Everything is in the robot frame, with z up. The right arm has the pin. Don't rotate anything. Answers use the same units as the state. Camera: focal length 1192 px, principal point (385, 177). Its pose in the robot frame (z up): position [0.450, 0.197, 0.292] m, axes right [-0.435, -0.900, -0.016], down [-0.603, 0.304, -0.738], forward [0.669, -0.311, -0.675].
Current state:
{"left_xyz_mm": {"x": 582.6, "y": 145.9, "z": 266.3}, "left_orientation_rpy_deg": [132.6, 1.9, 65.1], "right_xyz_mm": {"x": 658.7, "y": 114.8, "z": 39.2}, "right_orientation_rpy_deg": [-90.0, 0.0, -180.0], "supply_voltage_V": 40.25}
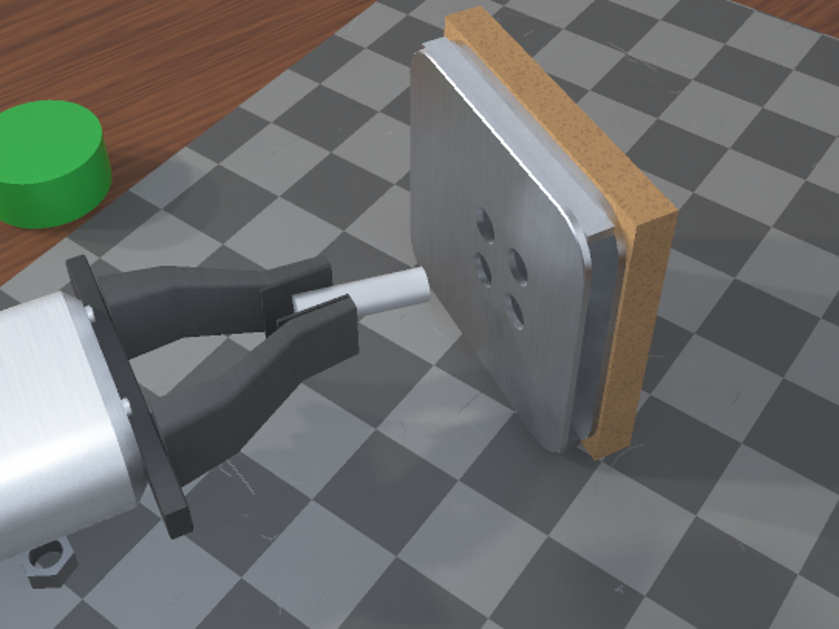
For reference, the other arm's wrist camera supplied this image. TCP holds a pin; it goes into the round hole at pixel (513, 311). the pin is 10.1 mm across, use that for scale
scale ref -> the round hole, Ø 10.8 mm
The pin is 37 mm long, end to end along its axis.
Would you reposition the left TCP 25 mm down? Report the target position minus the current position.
{"x": 0.0, "y": 0.0, "z": -25.0}
